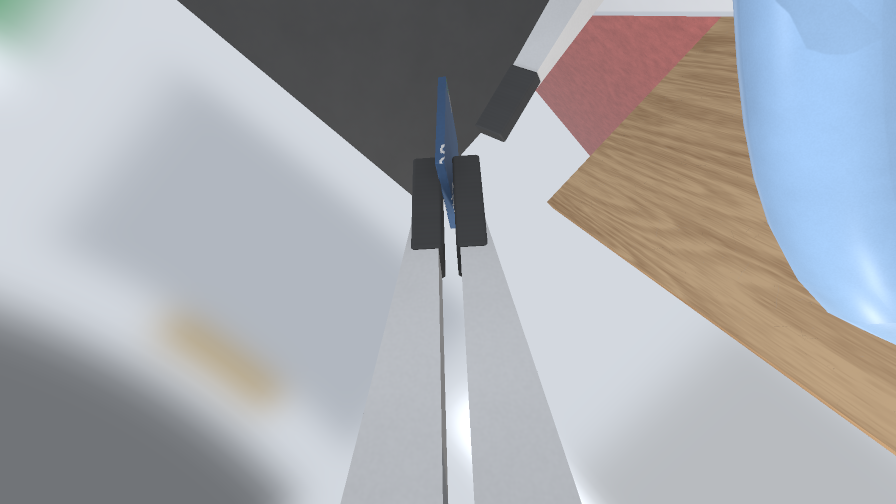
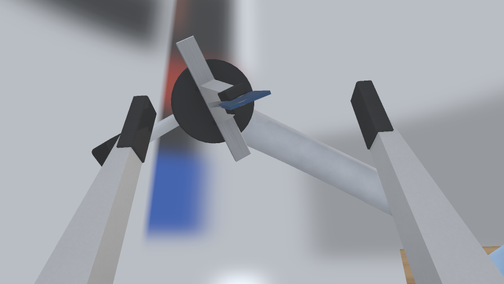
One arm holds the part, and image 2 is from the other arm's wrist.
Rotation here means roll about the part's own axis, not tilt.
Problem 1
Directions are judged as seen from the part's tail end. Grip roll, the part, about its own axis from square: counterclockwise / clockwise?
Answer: counterclockwise
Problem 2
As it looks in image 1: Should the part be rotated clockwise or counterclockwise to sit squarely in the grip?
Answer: clockwise
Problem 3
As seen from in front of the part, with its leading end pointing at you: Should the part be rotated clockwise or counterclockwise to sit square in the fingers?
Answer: counterclockwise
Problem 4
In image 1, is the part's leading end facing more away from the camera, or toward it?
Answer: away
